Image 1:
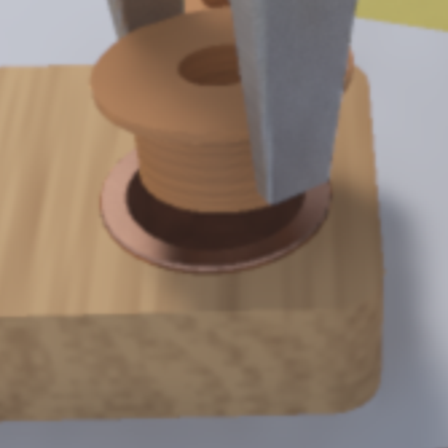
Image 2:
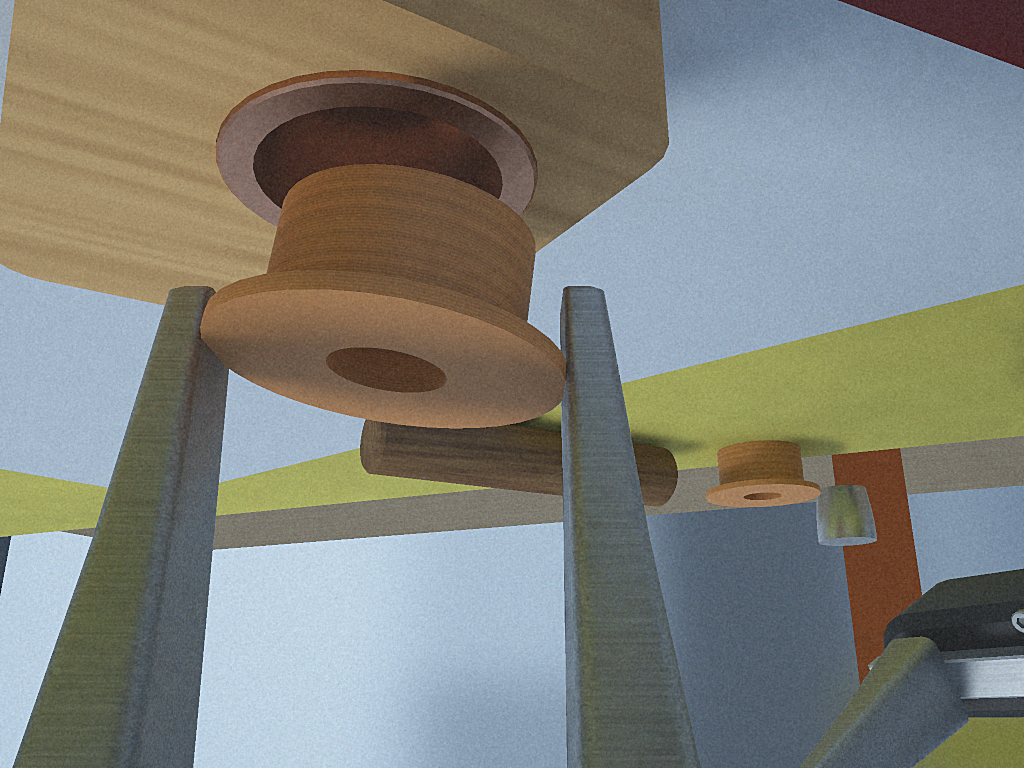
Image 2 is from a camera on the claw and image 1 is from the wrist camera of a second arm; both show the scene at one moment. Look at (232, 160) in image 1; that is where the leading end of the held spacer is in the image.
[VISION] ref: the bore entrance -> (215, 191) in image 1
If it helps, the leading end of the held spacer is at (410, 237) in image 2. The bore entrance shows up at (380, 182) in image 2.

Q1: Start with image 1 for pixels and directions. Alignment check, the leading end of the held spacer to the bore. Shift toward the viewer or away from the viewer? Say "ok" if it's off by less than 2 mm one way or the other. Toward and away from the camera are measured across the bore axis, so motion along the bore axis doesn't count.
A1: away

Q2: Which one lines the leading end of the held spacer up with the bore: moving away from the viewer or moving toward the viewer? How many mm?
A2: away, 3 mm

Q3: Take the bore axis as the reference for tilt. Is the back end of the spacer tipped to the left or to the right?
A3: left

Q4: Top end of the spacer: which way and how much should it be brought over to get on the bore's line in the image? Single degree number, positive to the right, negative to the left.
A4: 2°

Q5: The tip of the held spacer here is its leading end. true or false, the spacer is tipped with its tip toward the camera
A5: true
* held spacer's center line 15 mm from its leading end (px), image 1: (223, 79)
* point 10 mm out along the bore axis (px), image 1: (211, 143)
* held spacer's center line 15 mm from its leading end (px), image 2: (390, 351)
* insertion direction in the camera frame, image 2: [0.00, -0.94, 0.33]
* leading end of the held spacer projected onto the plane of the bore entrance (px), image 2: (412, 176)
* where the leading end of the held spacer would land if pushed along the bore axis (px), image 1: (235, 201)

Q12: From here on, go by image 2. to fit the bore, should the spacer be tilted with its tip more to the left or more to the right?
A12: left

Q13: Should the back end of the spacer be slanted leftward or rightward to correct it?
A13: It should be slanted rightward.
